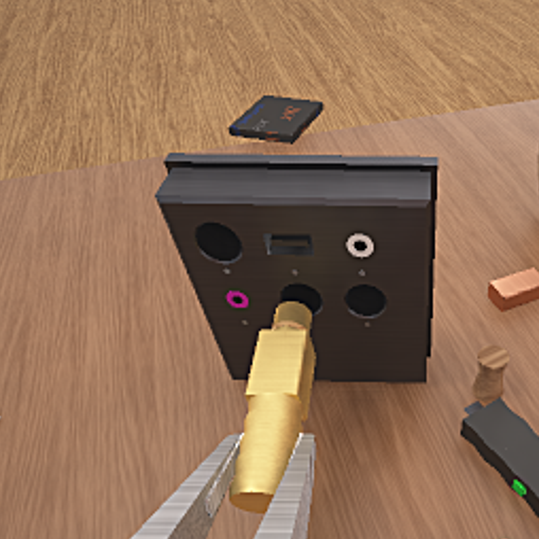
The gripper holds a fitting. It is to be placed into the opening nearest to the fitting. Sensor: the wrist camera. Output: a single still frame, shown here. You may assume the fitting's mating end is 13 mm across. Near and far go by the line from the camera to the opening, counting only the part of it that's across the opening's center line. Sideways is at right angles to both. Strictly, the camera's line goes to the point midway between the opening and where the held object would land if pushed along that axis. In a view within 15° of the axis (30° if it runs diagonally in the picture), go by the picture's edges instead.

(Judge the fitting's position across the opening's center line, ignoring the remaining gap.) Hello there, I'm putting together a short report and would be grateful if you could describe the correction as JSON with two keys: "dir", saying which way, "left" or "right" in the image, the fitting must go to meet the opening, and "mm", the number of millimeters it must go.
{"dir": "right", "mm": 1}
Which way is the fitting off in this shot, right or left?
It's off to the left.
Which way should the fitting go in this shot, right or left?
It should go right.
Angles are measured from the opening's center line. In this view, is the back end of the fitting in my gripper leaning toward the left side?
No
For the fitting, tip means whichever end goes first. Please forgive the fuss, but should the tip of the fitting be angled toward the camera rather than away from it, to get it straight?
No
